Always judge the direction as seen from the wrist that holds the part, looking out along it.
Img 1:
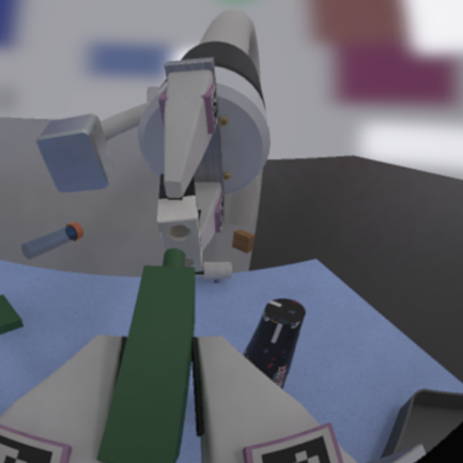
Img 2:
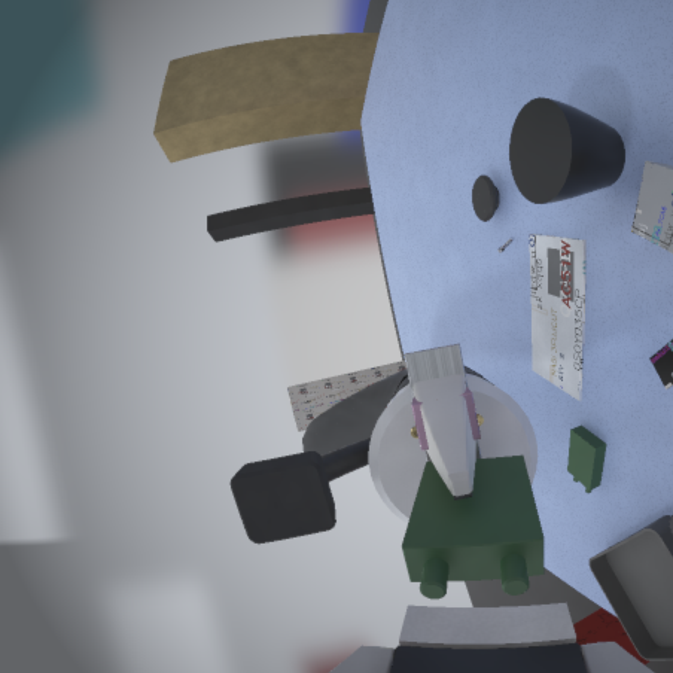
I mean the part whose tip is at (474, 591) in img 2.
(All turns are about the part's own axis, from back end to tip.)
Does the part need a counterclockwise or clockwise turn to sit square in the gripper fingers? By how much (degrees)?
6° clockwise
